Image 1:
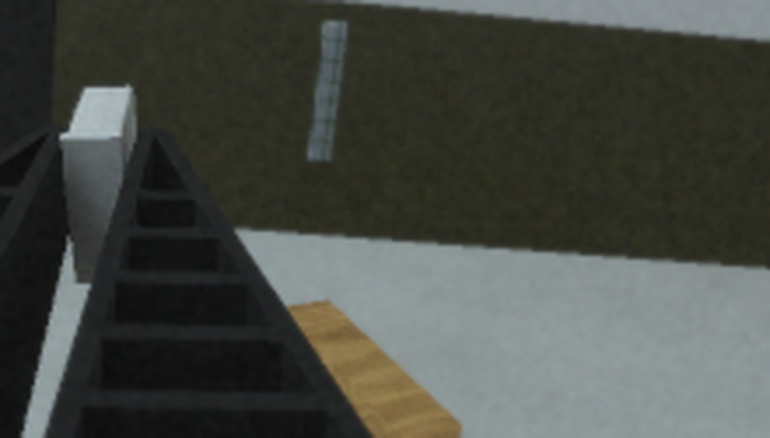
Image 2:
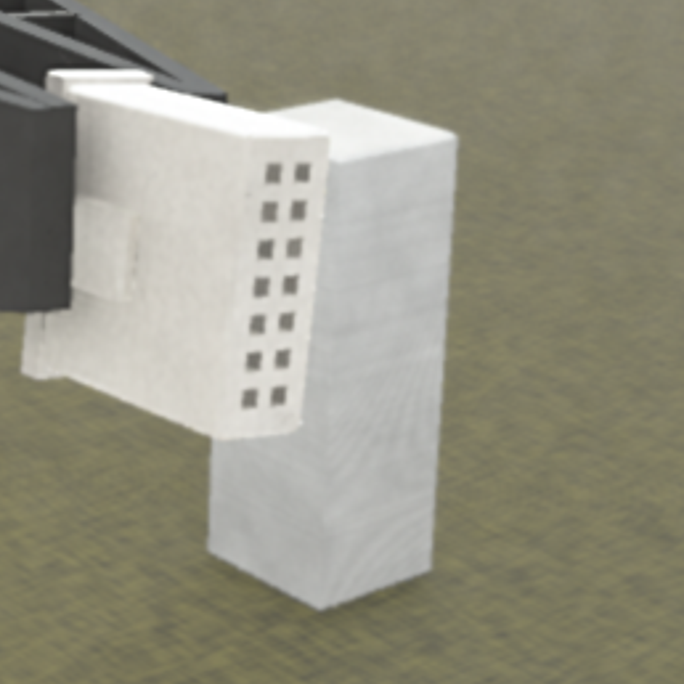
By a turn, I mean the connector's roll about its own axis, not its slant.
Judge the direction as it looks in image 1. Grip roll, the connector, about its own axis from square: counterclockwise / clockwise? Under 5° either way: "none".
none
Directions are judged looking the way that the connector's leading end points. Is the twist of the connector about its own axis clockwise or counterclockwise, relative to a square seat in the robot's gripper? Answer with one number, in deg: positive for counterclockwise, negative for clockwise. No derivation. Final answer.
3
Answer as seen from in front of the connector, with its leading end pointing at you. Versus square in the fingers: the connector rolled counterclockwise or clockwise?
clockwise
